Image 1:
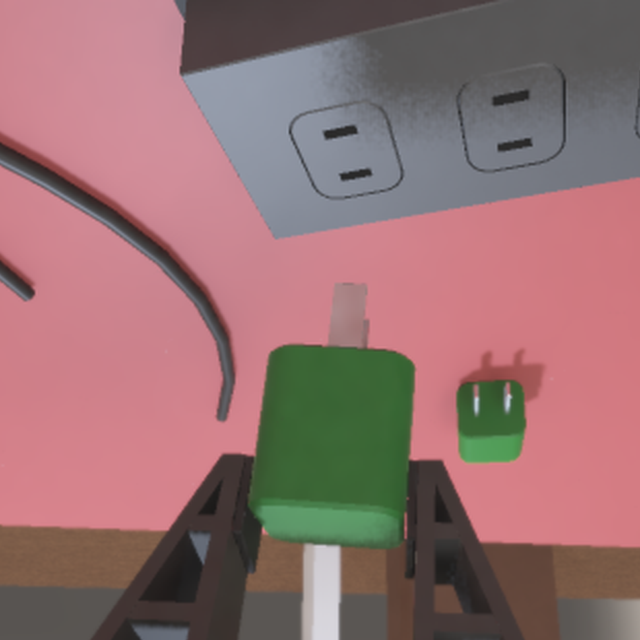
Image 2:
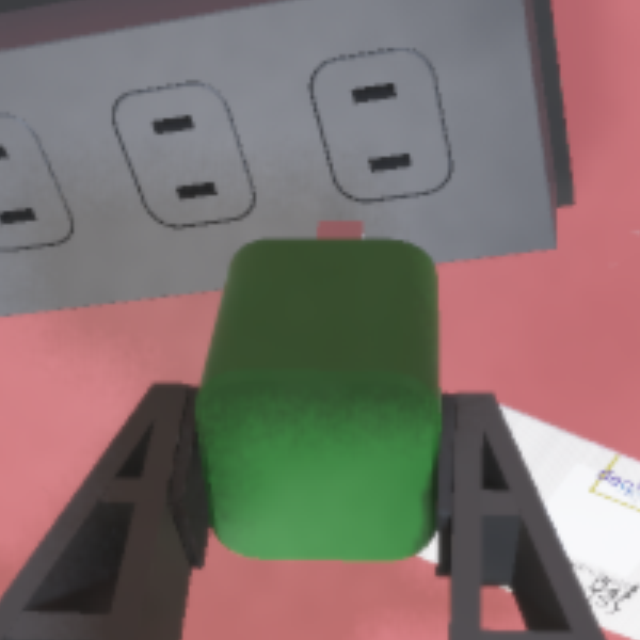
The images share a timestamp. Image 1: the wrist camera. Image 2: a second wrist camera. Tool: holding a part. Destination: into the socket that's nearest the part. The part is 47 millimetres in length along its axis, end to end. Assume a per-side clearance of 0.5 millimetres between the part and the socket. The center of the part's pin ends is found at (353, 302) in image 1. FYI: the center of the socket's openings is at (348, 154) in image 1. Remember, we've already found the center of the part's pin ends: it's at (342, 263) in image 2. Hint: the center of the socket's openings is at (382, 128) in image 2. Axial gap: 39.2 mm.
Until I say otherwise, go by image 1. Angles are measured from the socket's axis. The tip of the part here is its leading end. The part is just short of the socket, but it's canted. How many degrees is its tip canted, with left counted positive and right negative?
-5°

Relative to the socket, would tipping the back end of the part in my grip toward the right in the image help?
Yes

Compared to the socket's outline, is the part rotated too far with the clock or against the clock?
with

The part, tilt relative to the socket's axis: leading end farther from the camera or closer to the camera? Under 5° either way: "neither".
neither

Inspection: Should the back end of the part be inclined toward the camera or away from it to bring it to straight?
The back end should be inclined 2° toward the camera.

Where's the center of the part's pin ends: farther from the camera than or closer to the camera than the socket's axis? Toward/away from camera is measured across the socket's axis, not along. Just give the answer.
closer

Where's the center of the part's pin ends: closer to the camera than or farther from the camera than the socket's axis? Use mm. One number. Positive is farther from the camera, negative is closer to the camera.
-2.4

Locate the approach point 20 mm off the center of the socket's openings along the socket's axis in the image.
(348, 230)

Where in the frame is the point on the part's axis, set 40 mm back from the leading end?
(333, 492)

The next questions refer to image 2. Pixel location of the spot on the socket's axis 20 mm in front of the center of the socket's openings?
(366, 185)

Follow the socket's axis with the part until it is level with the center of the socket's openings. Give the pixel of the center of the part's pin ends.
(375, 141)

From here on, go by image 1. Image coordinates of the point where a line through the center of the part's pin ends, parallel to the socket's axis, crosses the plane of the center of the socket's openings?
(353, 146)

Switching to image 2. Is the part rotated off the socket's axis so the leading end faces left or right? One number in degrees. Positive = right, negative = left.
-5

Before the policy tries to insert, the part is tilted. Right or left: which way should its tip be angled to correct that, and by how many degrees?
Right, 5 degrees

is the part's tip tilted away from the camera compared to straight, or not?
yes
